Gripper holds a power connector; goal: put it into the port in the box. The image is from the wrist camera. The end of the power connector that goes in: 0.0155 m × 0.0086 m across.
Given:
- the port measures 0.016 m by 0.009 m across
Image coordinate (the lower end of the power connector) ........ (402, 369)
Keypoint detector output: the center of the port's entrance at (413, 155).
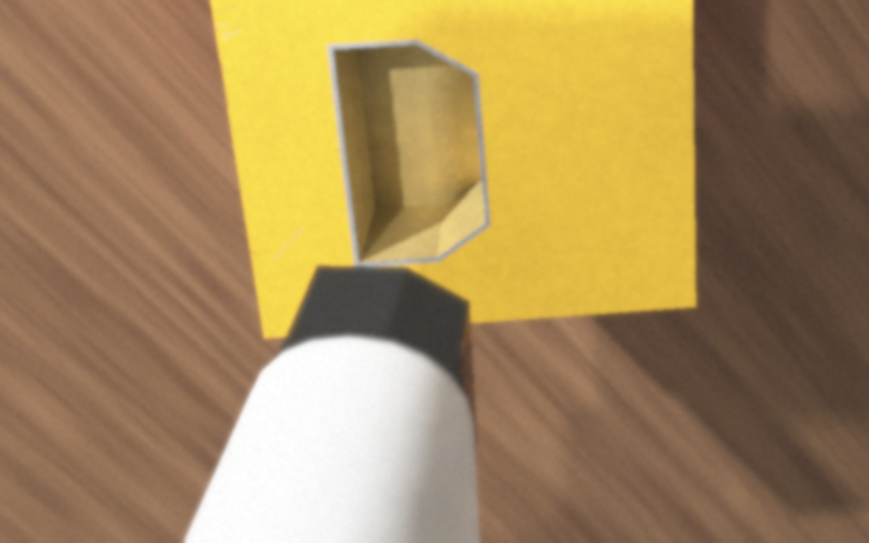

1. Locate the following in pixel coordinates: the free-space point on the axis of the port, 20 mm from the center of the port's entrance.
(374, 315)
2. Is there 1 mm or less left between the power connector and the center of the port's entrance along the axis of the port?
No
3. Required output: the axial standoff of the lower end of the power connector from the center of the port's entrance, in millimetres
12.9 mm
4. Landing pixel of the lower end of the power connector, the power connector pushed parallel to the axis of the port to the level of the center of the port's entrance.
(422, 261)
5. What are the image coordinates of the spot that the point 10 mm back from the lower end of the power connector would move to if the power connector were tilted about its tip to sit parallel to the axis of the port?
(381, 485)
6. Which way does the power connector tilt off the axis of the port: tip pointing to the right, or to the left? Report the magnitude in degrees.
Right, 4 deg
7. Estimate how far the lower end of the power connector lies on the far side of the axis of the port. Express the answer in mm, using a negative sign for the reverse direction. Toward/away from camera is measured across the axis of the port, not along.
7.9
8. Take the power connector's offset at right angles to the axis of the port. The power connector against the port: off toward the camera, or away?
away
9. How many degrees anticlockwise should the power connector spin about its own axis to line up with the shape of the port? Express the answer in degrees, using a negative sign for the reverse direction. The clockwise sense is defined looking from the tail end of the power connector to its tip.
2
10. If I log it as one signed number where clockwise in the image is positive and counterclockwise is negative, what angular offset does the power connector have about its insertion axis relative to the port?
2°
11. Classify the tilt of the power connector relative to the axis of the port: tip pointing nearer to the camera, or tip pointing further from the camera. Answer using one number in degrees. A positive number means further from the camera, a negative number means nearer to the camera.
-8
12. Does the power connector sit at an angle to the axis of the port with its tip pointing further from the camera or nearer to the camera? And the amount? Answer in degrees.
Nearer, 8 deg
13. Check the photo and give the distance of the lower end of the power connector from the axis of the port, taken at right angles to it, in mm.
8.2 mm
